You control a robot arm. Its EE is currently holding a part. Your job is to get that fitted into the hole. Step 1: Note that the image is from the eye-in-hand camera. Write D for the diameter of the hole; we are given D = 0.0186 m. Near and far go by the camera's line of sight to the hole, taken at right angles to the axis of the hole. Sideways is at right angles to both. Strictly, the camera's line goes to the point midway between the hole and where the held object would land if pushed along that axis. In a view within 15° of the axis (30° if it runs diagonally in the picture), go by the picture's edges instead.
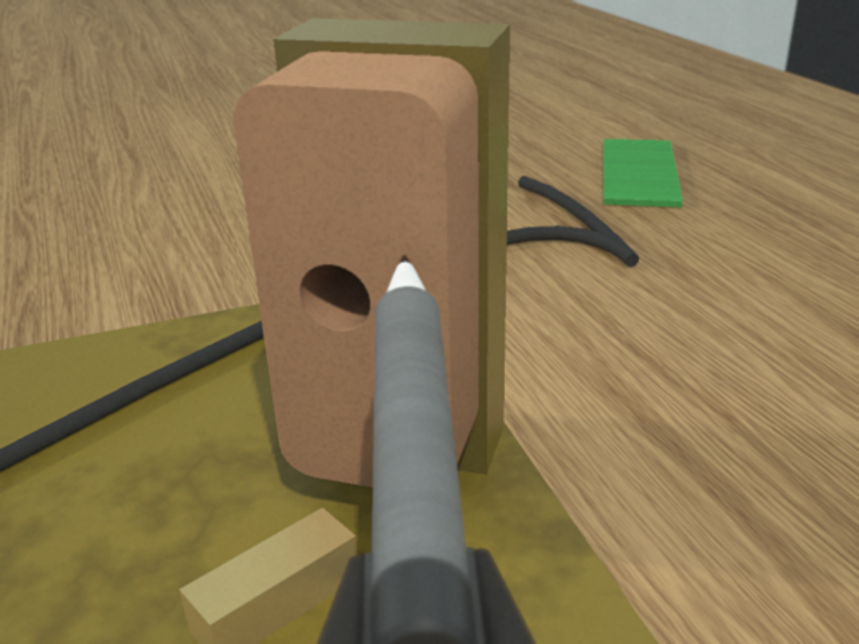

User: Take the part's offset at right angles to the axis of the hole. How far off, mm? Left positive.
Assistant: -8 mm
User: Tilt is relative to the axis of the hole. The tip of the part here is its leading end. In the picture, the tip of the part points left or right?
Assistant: left
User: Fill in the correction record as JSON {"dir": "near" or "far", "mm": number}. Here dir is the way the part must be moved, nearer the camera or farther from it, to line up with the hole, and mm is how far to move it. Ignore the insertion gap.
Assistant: {"dir": "far", "mm": 22}
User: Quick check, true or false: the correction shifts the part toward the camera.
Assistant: False
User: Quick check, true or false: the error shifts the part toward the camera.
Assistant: True
